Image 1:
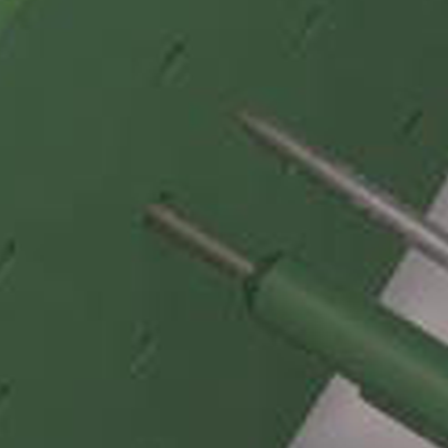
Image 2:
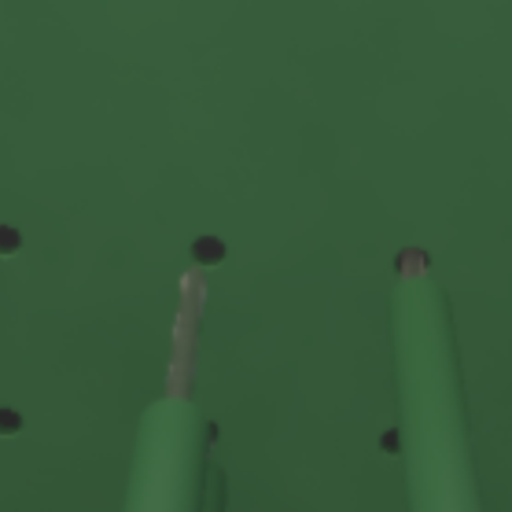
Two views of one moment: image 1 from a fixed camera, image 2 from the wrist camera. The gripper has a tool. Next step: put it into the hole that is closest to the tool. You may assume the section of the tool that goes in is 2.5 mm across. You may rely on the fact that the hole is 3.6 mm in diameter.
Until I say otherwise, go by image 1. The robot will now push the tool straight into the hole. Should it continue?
Not yet. Swing the tool's rear end 3° nearer to the camera, pivoting on its leading end. Shift the tool 1.5 mm further from the camera. Then push it straight in.

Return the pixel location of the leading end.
(228, 106)

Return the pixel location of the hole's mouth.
(170, 64)

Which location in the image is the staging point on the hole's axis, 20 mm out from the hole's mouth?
(375, 189)

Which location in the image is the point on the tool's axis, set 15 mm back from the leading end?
(381, 207)

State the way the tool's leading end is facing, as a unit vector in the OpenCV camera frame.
[-0.81, -0.52, 0.29]

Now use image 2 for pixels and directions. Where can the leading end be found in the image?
(196, 265)

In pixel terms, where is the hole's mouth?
(208, 252)

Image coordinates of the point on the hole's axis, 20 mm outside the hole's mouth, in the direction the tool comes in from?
(200, 325)

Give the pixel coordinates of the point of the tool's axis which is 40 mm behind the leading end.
(170, 455)

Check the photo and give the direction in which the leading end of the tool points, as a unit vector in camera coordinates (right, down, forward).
[0.01, -0.48, 0.88]

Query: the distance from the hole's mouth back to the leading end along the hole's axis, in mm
6.5 mm

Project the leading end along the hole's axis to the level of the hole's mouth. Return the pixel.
(199, 243)

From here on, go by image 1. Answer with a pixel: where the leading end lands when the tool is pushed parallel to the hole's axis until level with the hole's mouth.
(163, 66)
